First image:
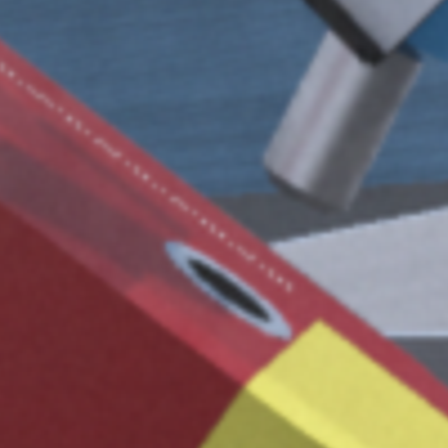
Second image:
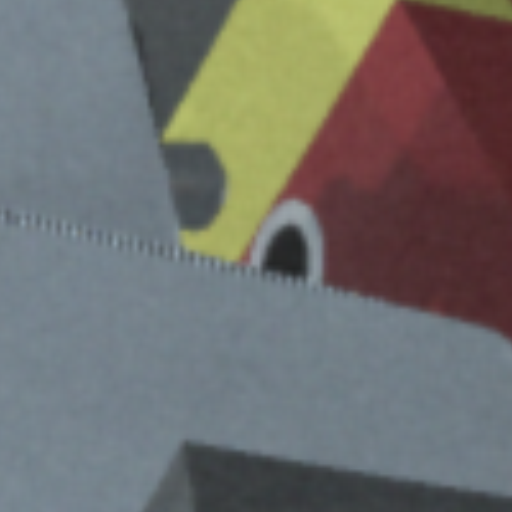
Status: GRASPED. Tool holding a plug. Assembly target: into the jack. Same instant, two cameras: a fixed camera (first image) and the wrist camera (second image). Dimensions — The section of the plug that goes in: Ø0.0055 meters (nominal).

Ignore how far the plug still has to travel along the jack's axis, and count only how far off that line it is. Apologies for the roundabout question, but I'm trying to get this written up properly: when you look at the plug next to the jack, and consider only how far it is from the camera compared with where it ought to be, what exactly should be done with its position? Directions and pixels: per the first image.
Move it farther from the camera
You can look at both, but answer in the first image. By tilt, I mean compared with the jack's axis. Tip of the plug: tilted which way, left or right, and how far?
8° to the right
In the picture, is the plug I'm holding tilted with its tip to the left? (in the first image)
No
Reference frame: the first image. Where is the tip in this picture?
[298, 197]
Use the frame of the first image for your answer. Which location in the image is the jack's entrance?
[228, 290]
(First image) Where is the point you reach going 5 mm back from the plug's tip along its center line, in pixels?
[338, 119]
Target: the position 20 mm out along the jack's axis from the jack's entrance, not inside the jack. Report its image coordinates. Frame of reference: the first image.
[422, 14]
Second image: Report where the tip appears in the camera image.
[210, 186]
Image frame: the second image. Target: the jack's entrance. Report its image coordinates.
[284, 270]
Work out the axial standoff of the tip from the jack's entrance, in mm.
7.9 mm
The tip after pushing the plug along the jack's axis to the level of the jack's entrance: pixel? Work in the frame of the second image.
[320, 203]
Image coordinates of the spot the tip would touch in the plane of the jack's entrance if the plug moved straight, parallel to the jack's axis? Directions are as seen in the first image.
[221, 308]
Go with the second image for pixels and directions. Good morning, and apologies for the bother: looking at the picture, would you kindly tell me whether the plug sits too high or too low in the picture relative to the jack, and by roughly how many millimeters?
Too high, by 4.5 mm
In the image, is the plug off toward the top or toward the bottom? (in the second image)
Top
